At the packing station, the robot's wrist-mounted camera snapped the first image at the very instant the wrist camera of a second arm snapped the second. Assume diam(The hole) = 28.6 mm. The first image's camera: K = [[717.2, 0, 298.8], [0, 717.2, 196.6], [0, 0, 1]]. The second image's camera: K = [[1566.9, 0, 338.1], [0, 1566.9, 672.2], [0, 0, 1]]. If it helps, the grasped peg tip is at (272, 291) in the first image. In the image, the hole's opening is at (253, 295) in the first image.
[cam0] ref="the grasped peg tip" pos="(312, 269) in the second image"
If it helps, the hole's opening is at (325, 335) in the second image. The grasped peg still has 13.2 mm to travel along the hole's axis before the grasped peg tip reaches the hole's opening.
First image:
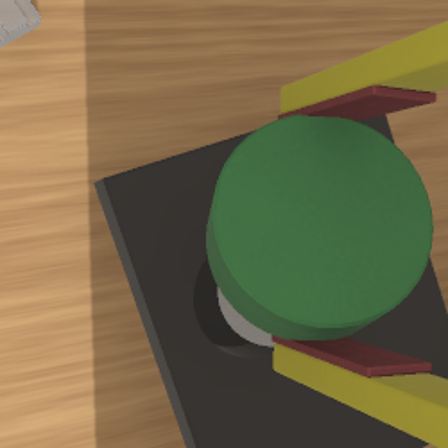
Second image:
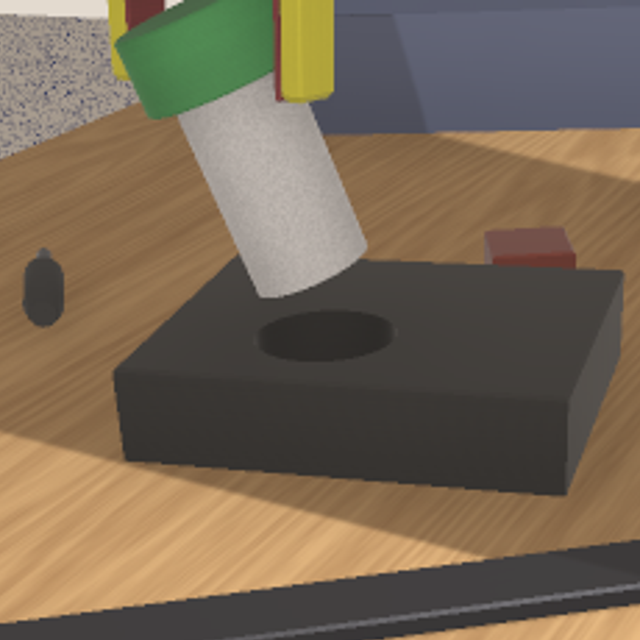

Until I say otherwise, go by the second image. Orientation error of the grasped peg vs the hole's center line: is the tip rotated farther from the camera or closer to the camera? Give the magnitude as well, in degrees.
3° closer

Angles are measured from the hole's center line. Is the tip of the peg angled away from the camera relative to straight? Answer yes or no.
no

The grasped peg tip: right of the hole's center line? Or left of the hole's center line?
Left

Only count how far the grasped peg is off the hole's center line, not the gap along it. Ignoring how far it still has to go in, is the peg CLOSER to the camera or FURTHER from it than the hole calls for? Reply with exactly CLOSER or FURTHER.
FURTHER

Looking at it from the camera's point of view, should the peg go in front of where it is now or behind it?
front

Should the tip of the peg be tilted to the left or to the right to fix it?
The tip should be tilted to the left.

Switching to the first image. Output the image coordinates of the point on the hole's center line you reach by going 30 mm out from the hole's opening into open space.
(301, 309)

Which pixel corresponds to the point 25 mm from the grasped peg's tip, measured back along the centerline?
(293, 261)

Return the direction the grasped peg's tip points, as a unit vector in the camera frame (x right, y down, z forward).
[-0.19, 0.34, 0.92]

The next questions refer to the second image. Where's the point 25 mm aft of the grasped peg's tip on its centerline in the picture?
(259, 148)

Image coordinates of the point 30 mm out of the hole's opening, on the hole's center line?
(316, 183)

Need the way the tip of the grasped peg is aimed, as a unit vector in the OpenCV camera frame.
[0.39, 0.80, 0.46]

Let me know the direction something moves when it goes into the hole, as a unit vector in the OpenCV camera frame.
[0.05, 0.84, 0.54]

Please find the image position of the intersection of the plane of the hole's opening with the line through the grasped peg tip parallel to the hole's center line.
(316, 333)

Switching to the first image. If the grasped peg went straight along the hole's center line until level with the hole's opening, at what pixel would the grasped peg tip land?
(253, 286)

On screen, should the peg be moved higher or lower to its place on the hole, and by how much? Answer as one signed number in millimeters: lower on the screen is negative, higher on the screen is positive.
-2.0 mm

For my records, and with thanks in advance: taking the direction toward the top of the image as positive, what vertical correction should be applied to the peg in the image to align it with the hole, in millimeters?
-2.0 mm
